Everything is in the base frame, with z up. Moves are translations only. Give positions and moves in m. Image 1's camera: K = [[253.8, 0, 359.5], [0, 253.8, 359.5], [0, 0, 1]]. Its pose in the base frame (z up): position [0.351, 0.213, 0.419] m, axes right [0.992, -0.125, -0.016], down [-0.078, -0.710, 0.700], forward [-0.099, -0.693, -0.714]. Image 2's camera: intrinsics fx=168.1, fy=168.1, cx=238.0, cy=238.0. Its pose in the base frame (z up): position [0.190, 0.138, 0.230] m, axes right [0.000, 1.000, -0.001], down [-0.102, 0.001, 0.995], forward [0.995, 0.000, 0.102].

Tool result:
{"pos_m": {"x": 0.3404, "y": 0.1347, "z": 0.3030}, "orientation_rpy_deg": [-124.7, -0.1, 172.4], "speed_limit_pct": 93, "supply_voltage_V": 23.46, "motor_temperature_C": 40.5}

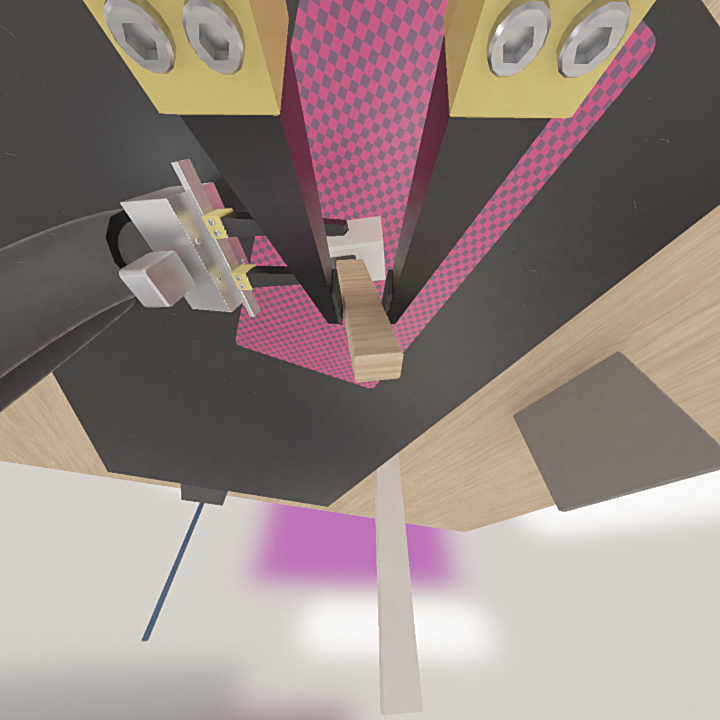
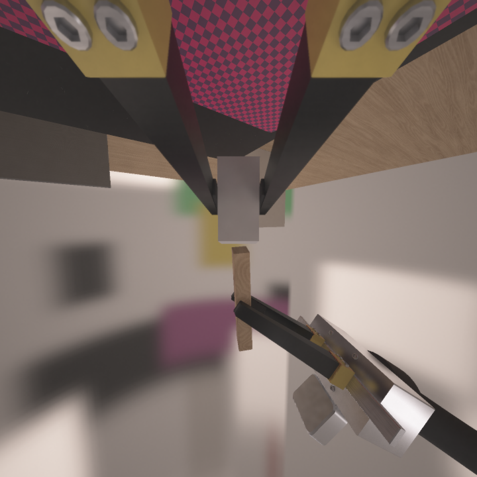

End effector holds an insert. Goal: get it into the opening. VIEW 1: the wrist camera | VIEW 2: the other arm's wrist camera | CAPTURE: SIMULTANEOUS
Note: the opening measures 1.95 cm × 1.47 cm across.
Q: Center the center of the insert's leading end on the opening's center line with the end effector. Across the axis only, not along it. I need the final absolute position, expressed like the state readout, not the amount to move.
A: {"x": 0.3346, "y": 0.1332, "z": 0.3030}
